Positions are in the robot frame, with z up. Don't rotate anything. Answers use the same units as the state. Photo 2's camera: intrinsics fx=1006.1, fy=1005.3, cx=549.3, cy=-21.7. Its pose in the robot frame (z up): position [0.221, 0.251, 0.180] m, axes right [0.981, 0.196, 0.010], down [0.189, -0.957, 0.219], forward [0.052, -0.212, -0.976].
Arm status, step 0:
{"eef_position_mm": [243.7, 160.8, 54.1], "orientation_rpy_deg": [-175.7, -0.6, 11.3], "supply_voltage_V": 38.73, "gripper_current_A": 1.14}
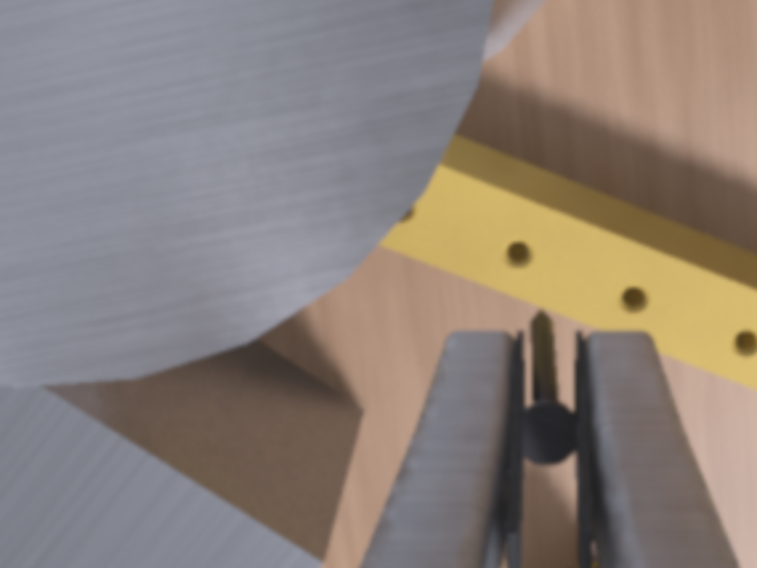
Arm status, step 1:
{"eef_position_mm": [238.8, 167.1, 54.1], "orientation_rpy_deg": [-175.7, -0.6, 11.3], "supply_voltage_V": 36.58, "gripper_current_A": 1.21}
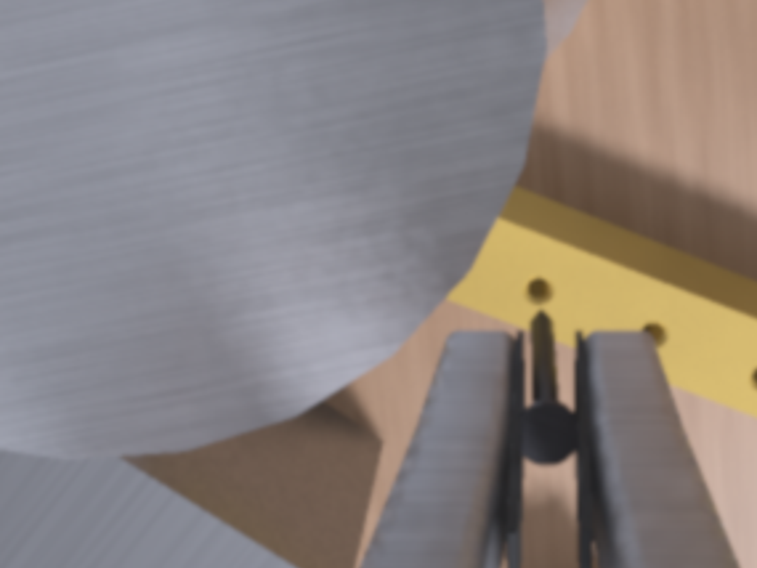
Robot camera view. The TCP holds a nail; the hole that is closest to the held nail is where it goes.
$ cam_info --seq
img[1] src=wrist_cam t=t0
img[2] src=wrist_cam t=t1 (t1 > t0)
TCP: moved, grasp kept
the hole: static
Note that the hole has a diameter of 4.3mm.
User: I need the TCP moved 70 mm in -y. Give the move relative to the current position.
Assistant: [0.0, -70.0, 0.0]
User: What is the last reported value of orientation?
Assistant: [-175.7, -0.6, 11.3]
